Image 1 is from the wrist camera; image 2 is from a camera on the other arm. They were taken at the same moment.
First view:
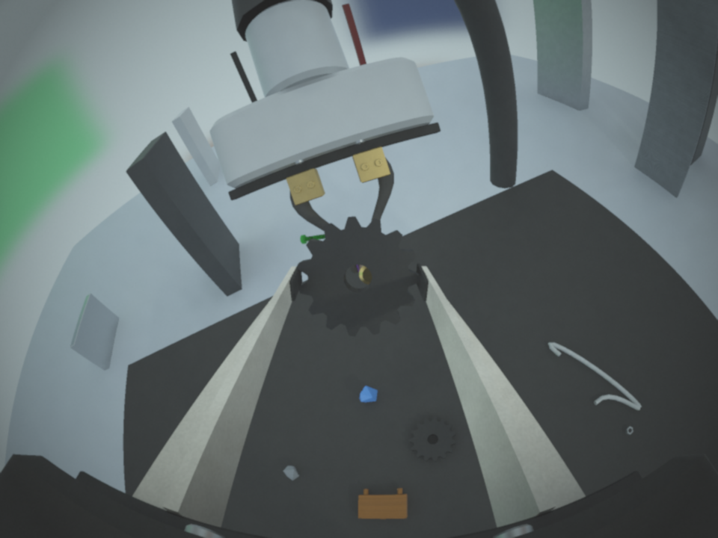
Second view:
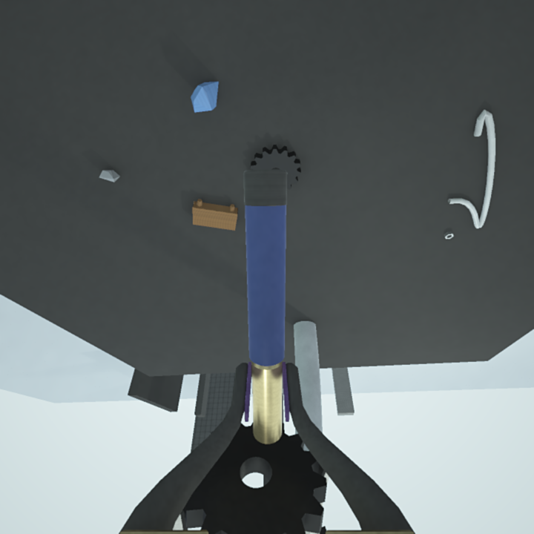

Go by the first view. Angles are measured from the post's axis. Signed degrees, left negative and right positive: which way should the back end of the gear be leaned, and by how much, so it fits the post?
+3°
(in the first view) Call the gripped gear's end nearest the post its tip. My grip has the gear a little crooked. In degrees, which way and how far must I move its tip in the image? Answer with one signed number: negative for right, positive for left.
3°
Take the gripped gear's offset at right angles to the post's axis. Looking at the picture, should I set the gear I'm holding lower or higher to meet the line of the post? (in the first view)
lower
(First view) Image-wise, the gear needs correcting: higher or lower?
Lower
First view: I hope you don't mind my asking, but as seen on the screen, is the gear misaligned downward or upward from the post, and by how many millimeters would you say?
Upward, 2.4 mm
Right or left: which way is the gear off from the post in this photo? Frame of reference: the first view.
It's off to the left.
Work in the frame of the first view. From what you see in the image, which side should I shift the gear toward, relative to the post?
The right
